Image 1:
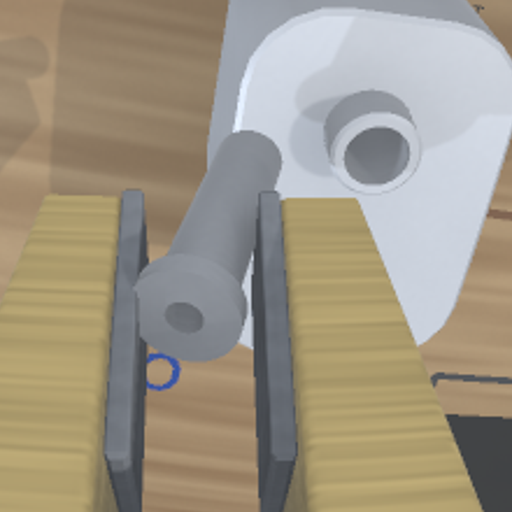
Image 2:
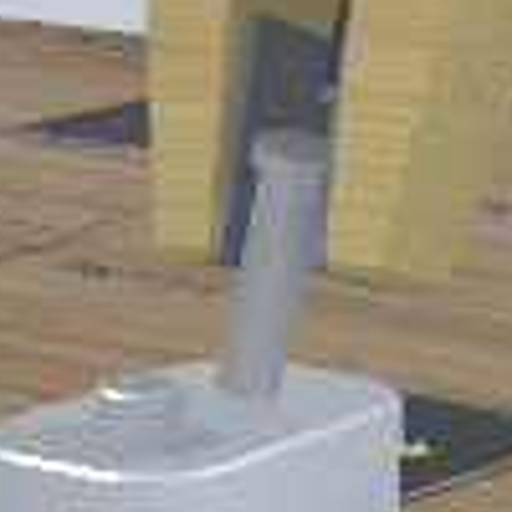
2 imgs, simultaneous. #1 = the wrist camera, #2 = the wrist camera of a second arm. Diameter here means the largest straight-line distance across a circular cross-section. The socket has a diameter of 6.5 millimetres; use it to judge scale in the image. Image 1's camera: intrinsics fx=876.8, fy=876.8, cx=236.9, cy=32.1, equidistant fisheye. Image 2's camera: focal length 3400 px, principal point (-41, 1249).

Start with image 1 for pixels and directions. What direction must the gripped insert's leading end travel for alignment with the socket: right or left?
Right
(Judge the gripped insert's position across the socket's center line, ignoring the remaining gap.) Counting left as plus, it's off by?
11.9 mm
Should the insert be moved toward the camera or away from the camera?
away from the camera
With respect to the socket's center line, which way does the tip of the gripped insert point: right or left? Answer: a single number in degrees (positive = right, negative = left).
+13
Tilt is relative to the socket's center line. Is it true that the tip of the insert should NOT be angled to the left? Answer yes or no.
no
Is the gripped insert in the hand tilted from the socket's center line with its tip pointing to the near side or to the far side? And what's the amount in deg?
4° to the far side
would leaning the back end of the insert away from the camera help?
yes
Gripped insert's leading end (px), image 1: (249, 159)
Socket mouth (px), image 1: (377, 156)
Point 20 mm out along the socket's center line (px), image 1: (421, 284)
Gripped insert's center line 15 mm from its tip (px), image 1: (212, 249)
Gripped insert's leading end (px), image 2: (247, 389)
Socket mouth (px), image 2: (140, 383)
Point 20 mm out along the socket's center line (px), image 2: (138, 173)
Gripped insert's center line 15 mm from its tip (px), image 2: (280, 238)
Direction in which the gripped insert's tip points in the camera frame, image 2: [-0.15, 0.79, 0.59]
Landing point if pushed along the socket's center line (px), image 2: (247, 398)
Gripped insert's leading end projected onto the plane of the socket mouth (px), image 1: (249, 155)
